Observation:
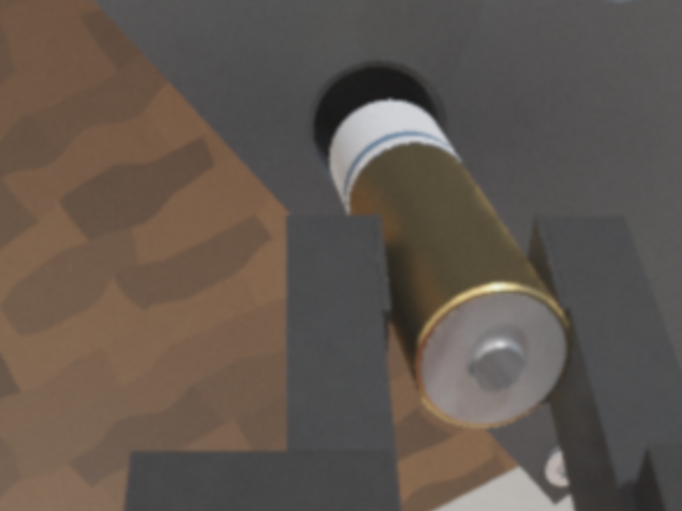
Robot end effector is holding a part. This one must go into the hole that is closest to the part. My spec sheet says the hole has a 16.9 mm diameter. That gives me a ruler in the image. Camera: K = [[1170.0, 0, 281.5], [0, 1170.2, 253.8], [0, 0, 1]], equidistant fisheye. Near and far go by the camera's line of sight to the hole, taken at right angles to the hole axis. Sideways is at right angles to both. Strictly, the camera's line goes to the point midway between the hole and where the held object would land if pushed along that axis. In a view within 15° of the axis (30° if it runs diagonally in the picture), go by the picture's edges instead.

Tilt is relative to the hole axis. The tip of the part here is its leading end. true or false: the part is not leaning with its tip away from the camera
true
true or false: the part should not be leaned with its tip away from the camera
false
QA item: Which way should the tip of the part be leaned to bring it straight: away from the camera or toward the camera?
The tip should be leaned 7° away from the camera.
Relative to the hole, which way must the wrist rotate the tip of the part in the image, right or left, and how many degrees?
Right, 2 degrees
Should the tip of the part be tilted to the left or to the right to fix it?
The tip should be tilted to the right.
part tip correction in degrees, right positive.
2
